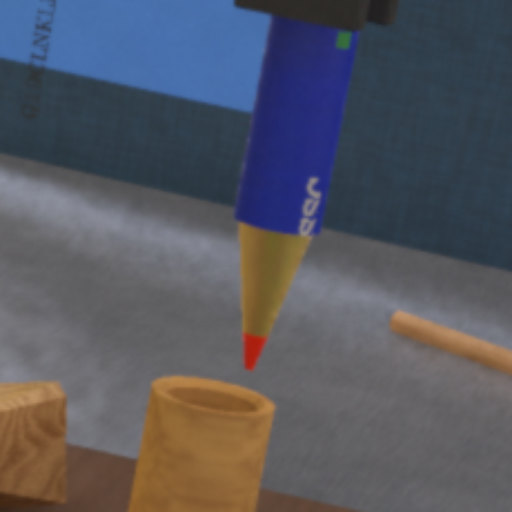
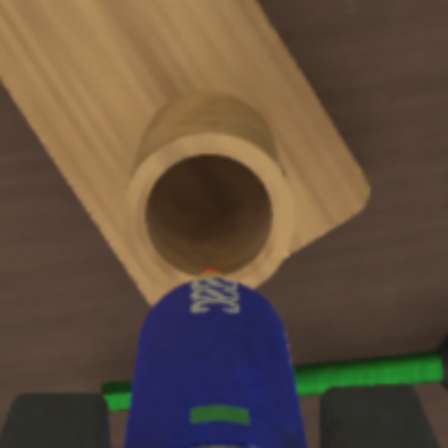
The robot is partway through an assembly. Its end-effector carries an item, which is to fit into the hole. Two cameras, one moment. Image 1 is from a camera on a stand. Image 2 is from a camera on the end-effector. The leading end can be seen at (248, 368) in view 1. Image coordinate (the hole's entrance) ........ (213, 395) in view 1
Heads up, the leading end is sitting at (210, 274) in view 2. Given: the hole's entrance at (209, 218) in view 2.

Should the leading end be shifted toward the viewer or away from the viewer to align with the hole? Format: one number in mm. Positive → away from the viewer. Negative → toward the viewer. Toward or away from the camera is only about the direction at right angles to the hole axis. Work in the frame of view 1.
1.7
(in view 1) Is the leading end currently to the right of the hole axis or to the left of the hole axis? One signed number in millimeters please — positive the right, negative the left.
6.3
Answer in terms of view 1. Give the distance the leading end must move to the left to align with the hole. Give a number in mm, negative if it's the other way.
6.3
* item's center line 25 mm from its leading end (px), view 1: (270, 254)
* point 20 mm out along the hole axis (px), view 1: (230, 305)
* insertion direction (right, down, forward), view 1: [-0.17, 0.97, 0.18]
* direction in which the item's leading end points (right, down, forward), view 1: [-0.17, 0.97, 0.18]
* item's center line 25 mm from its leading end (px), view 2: (212, 330)
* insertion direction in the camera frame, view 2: [0.00, -0.21, 0.98]
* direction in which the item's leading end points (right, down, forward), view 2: [0.00, -0.21, 0.98]
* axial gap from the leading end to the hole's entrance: 7.6 mm
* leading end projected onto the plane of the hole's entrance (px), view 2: (210, 259)
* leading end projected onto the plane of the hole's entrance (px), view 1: (242, 403)
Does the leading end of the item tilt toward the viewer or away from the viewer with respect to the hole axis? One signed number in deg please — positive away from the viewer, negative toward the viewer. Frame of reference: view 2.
0.0
